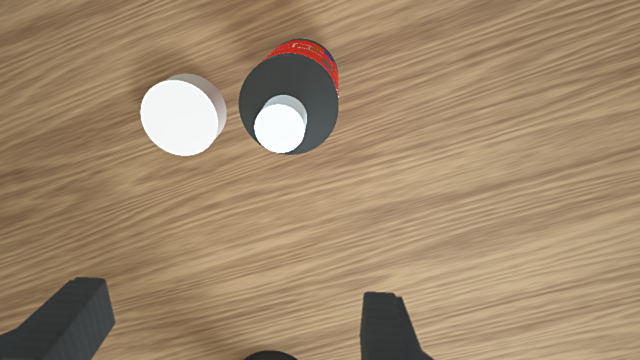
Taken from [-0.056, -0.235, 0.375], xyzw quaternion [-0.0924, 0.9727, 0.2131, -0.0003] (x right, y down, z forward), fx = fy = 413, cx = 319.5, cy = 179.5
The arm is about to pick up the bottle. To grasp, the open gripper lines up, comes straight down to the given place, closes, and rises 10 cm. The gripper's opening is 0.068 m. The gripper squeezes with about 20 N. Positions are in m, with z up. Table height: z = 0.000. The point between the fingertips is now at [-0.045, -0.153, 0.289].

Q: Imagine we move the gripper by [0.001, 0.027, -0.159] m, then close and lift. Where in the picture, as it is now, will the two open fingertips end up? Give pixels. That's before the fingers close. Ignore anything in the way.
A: [233, 166] and [337, 171]

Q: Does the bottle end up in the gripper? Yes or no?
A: No
